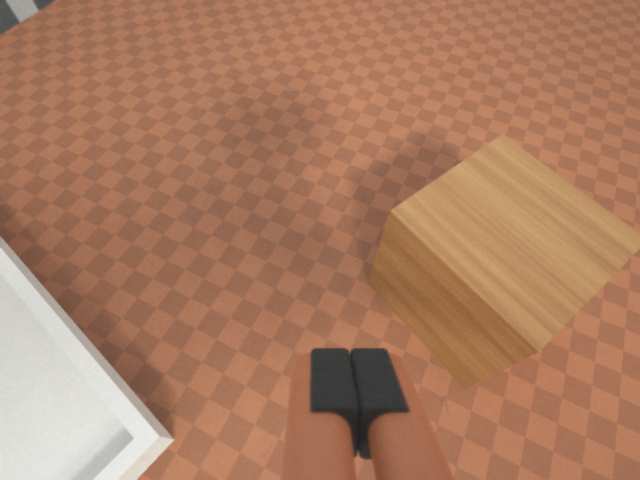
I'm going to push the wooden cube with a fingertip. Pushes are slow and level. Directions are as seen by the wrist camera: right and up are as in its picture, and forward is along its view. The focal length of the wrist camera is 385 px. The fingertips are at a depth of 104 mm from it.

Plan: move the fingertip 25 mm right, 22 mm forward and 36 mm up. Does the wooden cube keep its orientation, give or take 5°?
No

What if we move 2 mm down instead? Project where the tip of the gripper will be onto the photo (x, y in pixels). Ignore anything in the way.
[349, 375]

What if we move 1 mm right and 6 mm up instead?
[354, 348]

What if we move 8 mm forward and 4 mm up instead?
[346, 346]

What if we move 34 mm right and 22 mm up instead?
[474, 287]

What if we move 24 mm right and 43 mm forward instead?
[403, 331]

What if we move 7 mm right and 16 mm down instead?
[374, 429]

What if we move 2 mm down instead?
[348, 377]
